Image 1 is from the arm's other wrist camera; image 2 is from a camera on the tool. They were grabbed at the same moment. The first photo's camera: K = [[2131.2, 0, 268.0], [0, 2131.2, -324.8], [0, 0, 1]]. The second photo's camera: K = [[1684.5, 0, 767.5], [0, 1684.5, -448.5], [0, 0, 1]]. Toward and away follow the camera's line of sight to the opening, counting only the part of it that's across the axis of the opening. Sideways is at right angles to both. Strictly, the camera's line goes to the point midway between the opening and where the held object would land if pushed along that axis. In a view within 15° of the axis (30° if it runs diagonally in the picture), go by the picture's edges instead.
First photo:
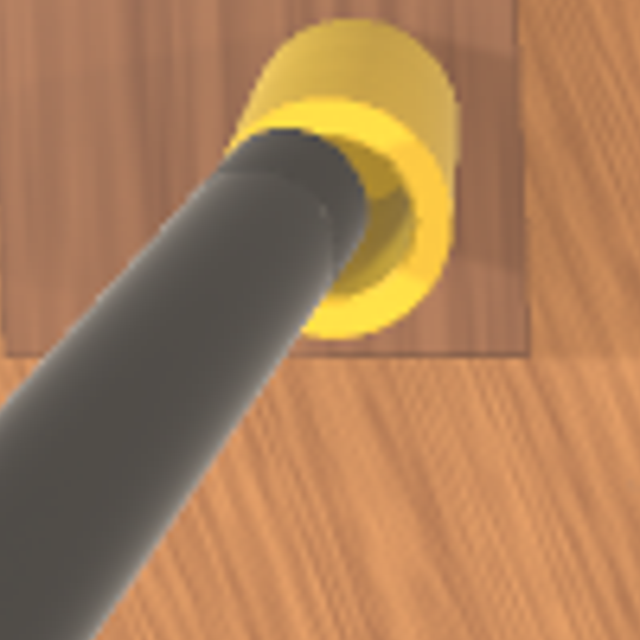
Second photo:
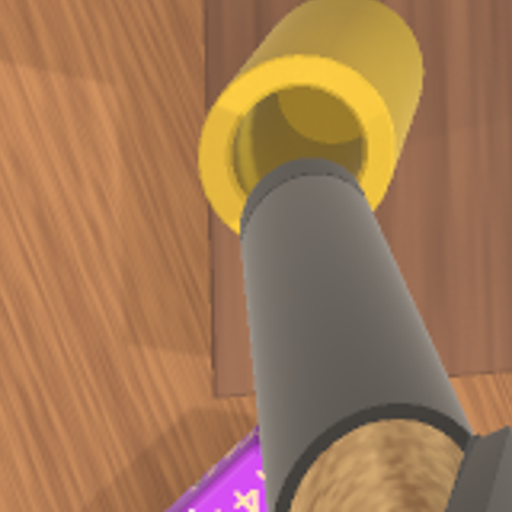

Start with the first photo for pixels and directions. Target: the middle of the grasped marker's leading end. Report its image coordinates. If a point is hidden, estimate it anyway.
x=294, y=199
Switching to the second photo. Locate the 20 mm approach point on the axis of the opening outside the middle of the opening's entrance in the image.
x=273, y=195
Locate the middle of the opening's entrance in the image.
x=297, y=153
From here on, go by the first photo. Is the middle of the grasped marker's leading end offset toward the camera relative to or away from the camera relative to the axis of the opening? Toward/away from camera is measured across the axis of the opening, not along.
toward
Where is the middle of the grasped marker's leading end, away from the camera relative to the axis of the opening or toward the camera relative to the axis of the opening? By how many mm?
toward, 5.1 mm
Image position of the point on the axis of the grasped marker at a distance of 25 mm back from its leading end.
x=223, y=290
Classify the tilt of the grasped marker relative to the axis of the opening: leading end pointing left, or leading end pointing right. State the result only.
right
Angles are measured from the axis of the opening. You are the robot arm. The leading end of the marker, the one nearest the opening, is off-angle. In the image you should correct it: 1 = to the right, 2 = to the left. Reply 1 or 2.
2
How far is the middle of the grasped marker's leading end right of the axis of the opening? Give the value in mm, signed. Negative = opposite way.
-4.6
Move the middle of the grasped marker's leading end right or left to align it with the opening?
right
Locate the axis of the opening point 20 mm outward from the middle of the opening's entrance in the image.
x=316, y=274
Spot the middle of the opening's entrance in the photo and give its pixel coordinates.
x=329, y=219
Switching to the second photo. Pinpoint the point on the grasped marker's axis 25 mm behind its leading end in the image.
x=315, y=261
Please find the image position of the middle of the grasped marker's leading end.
x=304, y=221
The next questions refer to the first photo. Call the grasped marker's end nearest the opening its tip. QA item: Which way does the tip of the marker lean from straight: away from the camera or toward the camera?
The tip leans 9.1° toward the camera.
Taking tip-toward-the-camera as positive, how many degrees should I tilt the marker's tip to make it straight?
-9.1 degrees
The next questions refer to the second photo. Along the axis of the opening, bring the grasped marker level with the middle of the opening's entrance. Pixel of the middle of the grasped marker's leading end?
x=317, y=193
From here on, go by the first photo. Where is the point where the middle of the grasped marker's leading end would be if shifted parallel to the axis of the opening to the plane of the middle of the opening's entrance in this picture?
x=304, y=169
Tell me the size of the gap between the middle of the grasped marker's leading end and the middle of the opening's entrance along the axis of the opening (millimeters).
12.4 mm
